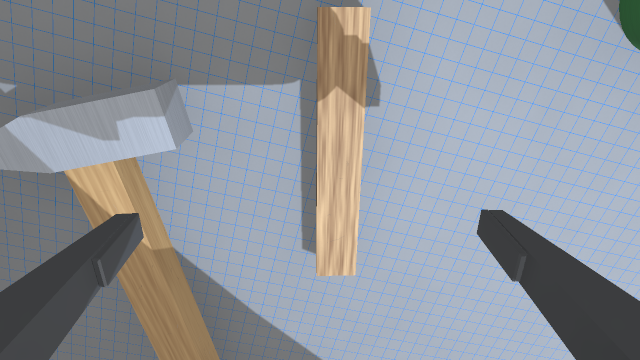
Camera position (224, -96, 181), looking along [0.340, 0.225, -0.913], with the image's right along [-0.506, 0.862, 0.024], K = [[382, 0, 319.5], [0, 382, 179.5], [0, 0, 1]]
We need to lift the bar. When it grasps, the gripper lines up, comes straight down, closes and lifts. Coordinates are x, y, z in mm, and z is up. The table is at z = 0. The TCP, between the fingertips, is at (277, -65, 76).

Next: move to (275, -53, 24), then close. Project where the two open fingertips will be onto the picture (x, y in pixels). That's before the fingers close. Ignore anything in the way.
(215, 172) and (452, 170)

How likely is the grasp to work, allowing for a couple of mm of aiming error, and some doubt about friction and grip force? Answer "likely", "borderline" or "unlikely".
unlikely

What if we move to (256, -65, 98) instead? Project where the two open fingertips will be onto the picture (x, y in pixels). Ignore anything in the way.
(135, 206) and (567, 202)

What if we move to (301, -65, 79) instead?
(112, 285) and (433, 280)
